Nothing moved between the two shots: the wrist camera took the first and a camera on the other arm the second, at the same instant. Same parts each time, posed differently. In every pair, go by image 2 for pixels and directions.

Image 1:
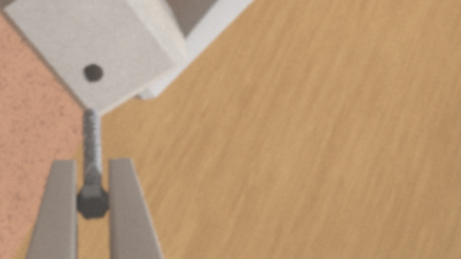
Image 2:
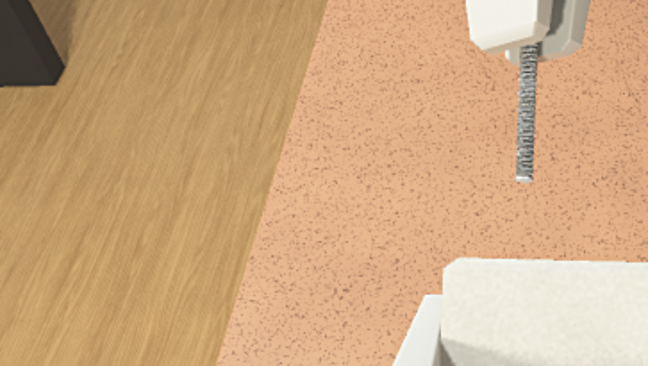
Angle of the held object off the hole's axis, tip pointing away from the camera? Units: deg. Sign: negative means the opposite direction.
0.0
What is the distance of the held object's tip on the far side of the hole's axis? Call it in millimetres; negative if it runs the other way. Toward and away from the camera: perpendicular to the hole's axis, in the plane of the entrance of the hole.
0.4
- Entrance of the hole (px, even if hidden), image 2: (519,272)
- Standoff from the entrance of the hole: 14.2 mm

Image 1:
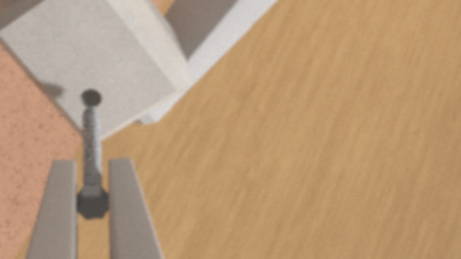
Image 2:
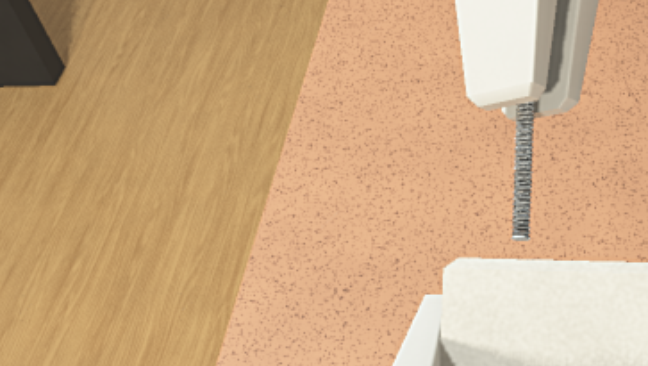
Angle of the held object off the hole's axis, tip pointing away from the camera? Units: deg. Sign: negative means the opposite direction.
0.0
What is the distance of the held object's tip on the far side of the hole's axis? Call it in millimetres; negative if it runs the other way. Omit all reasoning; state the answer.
0.0
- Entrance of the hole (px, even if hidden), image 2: (519,272)
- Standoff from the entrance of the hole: 5.0 mm
